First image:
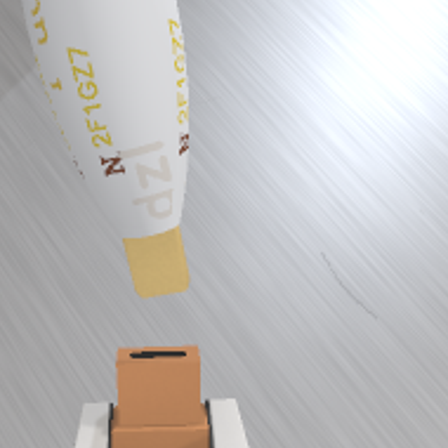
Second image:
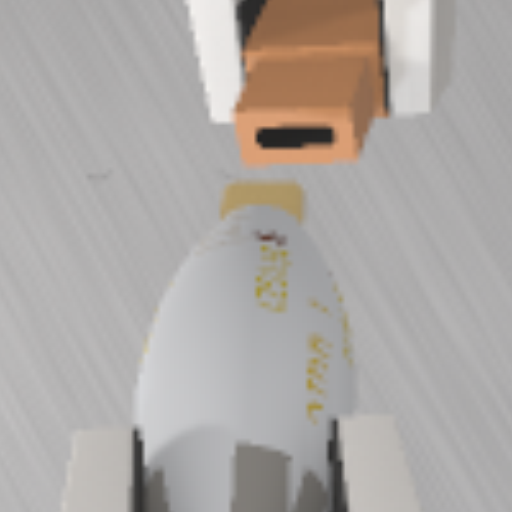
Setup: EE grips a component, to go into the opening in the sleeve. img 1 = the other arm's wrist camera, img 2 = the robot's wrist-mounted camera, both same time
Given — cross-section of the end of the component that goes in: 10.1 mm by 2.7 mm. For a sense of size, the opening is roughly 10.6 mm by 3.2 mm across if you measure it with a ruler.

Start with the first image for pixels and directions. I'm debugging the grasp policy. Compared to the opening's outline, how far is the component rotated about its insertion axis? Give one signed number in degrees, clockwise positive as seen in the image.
8°
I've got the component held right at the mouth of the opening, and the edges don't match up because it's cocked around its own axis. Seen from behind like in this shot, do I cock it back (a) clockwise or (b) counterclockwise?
b
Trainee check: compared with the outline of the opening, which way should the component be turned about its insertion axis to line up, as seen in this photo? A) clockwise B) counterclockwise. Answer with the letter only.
B
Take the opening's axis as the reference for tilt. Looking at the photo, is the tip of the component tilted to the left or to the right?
To the right.
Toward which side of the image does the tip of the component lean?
Right
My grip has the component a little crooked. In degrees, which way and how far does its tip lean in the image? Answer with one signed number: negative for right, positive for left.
-11°
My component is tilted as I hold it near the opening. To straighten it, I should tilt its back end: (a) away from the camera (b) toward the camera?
a
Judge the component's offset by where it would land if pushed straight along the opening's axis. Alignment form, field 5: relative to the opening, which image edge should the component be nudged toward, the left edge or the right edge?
Left edge
